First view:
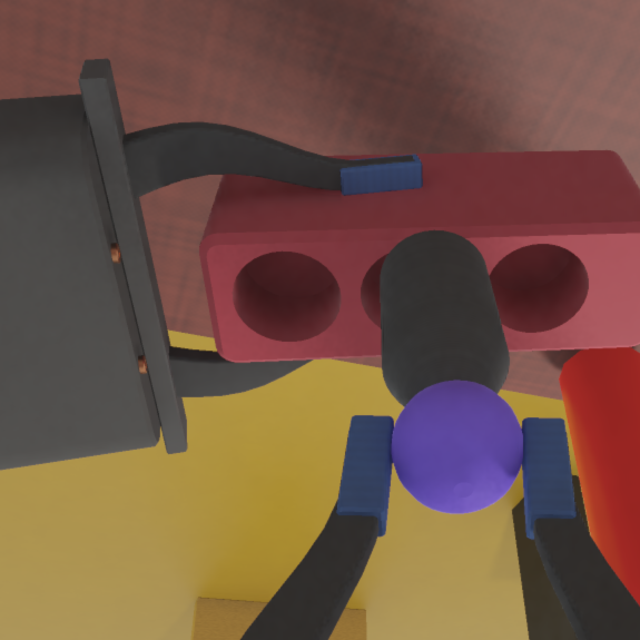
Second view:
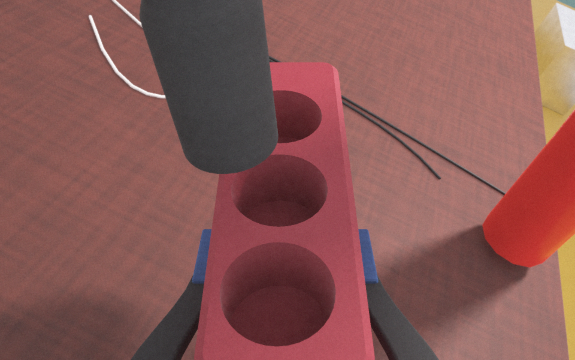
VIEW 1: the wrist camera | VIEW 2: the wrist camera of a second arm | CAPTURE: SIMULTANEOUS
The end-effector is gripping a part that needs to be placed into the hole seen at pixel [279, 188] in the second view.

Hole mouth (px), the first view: [413, 293]
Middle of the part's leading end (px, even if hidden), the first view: [434, 279]
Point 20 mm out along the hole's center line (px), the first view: [417, 337]
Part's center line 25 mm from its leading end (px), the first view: [441, 331]
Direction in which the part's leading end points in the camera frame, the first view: [-0.09, -0.51, 0.86]
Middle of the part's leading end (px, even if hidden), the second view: [230, 140]
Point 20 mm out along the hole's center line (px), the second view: [278, 135]
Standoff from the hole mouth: 14.3 mm
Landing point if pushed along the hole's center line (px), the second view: [235, 176]
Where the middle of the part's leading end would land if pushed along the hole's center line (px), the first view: [430, 249]
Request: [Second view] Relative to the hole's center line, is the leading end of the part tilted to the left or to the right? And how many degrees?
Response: 4.3° right
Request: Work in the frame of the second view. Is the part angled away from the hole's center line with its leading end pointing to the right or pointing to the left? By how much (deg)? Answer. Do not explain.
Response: 4.3° right
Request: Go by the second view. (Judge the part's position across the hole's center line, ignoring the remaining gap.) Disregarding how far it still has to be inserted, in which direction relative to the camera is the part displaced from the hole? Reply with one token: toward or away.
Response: away
